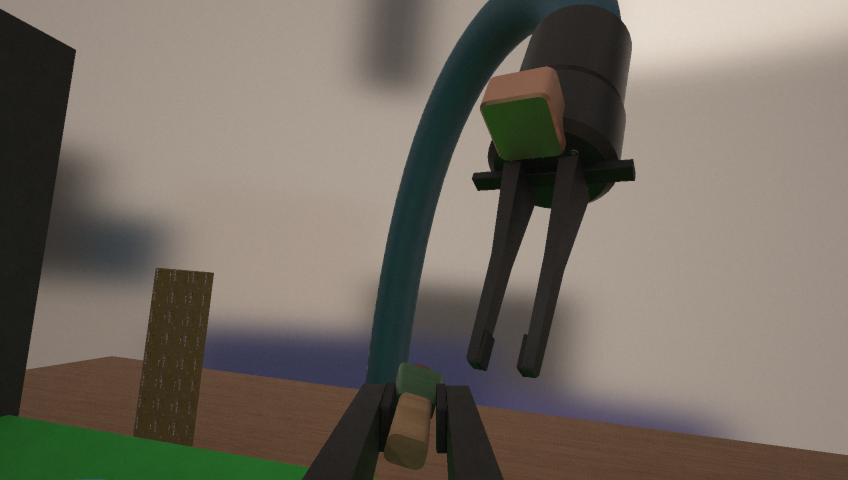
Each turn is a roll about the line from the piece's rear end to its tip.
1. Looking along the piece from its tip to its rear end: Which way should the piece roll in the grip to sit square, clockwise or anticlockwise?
Clockwise
